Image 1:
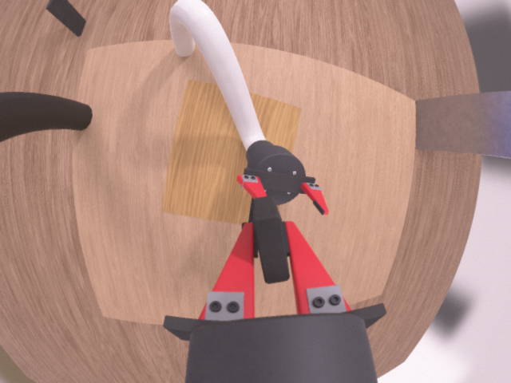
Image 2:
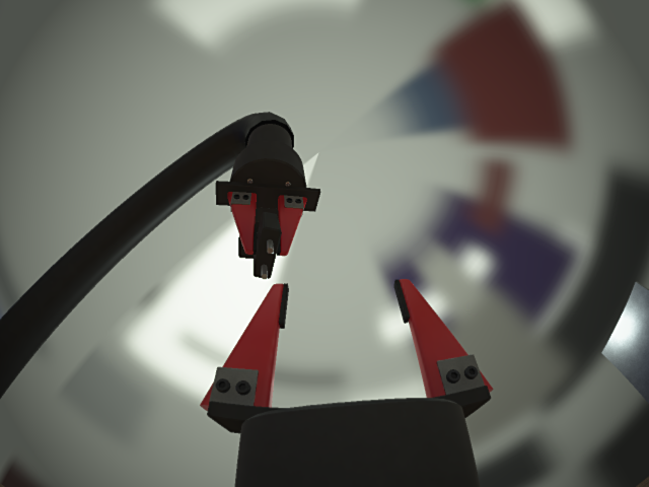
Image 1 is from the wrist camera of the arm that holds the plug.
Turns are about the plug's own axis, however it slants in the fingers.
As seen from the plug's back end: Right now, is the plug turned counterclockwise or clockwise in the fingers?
Counterclockwise
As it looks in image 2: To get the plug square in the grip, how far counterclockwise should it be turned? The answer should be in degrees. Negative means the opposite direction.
8
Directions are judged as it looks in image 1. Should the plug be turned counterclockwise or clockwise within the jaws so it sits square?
Clockwise
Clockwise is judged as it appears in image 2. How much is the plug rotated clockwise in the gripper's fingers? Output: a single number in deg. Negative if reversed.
8
